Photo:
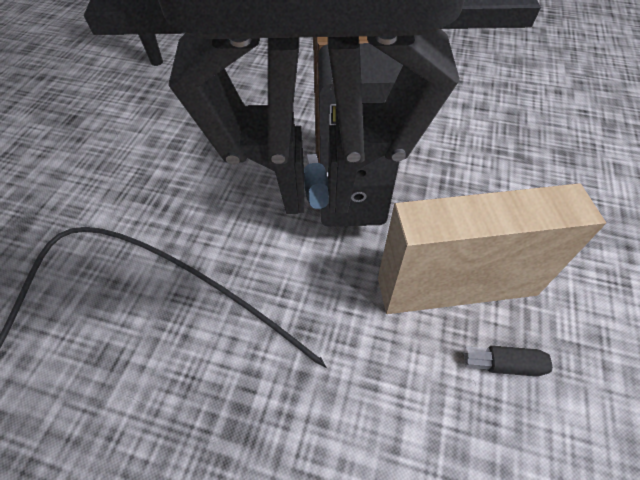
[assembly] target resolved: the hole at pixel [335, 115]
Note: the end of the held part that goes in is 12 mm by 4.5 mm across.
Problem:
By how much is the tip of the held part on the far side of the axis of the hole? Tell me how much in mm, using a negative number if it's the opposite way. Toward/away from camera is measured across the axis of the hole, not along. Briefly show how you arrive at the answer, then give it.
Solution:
Leading end at (312, 165), hole at (335, 115)
Gap along the axis ≈ 40.8 mm
Pushed straight in, it lands at (311, 110)
Its miss has a component of 6.2 px closer to the camera
Scale that way ≈ 1.54 px/mm
Offset = 6.2 / 1.54 = 4.0 mm
=> -4.0
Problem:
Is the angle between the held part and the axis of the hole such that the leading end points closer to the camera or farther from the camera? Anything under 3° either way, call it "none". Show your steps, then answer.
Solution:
Leading end at (312, 165)
20 mm back along its center line: (316, 185)
If it were straight, that would be at (312, 198)
The difference has a component of 10.2 px closer to the camera
At about 1.51 px/mm, that's 10.2 / 1.51 = 6.8 mm
Its rear end leans asin(6.8 / 20) = 20° that way, so its leading end points farther from the camera
=> Farther
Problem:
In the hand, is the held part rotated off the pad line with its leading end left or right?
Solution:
Left
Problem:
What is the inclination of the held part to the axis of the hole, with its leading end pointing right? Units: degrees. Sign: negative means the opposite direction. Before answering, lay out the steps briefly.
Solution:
Leading end at (312, 165)
20 mm back along its center line: (316, 185)
If it were straight, that would be at (312, 198)
The difference has a component of 5.0 px right
At about 2.28 px/mm, that's 5.0 / 2.28 = 2.2 mm
Its rear end leans asin(2.2 / 20) = 6° that way, so its leading end points left
=> -6
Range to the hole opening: 23.0 cm
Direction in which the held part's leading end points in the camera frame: [-0.11, -0.58, 0.81]
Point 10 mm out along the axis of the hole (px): (336, 127)
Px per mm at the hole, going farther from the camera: 1.5
